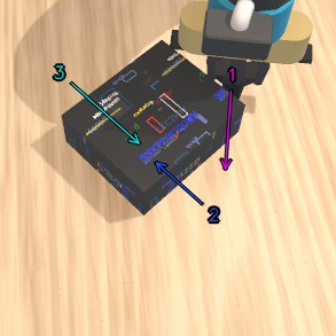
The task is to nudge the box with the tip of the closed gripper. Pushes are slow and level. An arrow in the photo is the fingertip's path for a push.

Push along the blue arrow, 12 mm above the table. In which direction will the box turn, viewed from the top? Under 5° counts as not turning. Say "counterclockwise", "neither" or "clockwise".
clockwise
